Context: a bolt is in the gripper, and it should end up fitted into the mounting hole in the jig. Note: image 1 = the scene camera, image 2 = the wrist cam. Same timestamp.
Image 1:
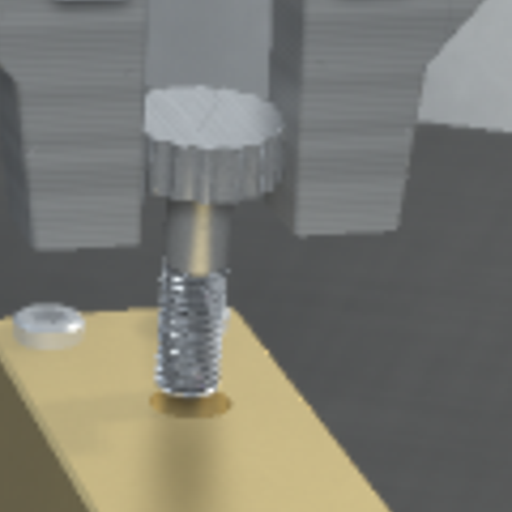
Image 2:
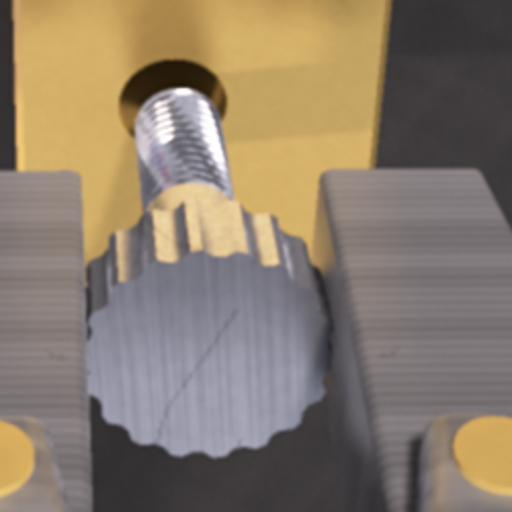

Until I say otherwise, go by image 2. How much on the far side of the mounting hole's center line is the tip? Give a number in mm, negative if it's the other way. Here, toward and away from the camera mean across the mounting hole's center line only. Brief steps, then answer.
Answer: Image 2: tip at (177, 124), mounting hole at (172, 105)
Image 1: tip at (186, 384), mounting hole at (190, 402)
Let g be the gap along the axis, d the offset away from image 2's camera, and s the offset to the right in image 2
s ≈ 0.2 mm
In image 2 it looks 1.3 mm out along the axis: 0.55 g + 0.84 d = 1.3
In image 1 it looks 1.6 mm out along the axis: 0.92 g + 0.36 d - 0.16 s = 1.6
Solving: g = 1.6 mm, d = 0.5 mm
So: 0.5
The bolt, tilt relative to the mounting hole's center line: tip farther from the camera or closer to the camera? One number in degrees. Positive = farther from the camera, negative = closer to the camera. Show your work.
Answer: Tip at (177, 124)
20 mm back along its center line: (199, 292)
If it were straight, that would be at (200, 310)
The difference has a component of 17.9 px closer to the camera
At about 13.18 px/mm, that's 17.9 / 13.18 = 1.4 mm
Its back end leans asin(1.4 / 20) = 4° that way, so its tip points farther from the camera
So: 4
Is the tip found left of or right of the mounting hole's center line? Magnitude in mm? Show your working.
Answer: Tip at (177, 124), mounting hole at (172, 105)
Gap along the axis ≈ 1.5 mm
Pushed straight in, it lands at (176, 112)
Its miss has a component of 2.8 px right
Scale that way ≈ 14.55 px/mm
Offset = 2.8 / 14.55 = 0.2 mm
So: Right, 0.2 mm
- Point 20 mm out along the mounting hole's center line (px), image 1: (199, 195)
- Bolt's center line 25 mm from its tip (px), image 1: (204, 130)
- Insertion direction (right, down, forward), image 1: [-0.04, 0.95, 0.30]
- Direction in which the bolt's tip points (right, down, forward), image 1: [-0.06, 0.93, 0.36]
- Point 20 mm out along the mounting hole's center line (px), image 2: (194, 287)
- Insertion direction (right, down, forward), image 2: [-0.02, -0.54, 0.84]
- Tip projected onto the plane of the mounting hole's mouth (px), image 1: (186, 400)
